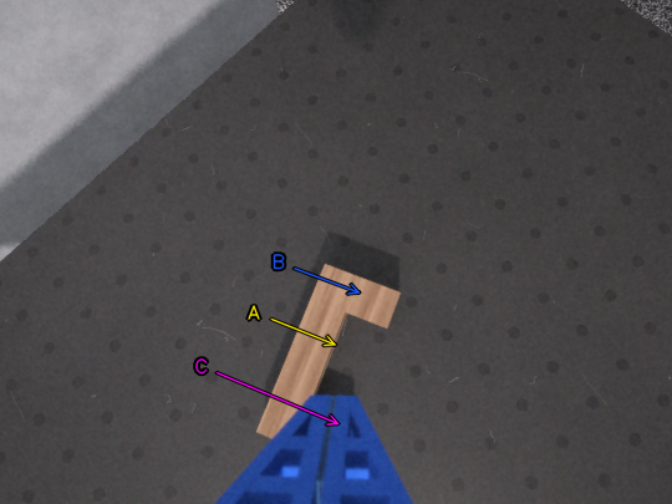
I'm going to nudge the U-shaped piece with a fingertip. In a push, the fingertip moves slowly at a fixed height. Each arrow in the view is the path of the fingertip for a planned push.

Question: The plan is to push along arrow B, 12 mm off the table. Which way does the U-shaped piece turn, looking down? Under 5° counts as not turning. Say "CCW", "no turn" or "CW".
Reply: CW
